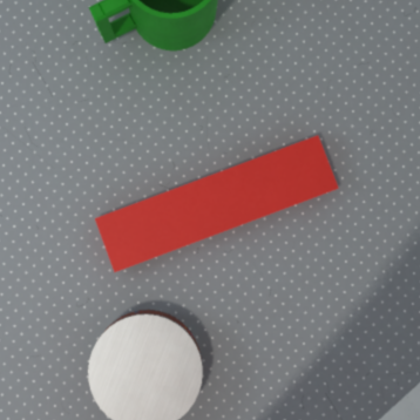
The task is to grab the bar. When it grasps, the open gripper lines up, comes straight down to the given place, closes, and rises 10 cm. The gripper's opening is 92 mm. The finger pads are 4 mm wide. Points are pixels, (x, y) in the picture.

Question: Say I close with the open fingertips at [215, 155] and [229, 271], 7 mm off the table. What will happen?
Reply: It's held firmly, and lifts cleanly.
